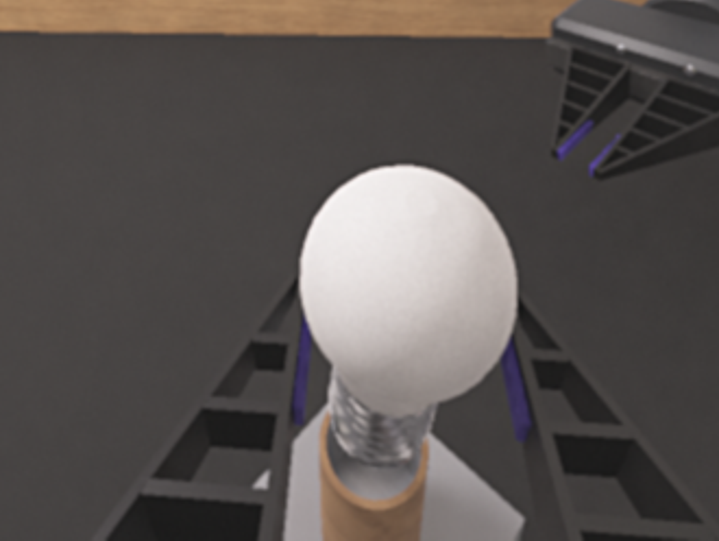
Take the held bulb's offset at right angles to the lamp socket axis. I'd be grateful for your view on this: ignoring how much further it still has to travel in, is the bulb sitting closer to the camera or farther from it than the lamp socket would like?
closer

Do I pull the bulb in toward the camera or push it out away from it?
Push it out away from the camera, 5.5 mm.

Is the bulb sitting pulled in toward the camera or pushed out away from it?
Pulled in toward the camera, 5.5 mm.

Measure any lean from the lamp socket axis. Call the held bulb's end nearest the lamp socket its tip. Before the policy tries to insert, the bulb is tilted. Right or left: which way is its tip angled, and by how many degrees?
Left, 5 degrees

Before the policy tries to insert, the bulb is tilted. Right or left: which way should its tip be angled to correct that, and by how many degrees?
Right, 5 degrees

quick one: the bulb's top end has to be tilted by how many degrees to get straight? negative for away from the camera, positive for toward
-5°

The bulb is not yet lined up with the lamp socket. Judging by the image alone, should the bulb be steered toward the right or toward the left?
Toward the left
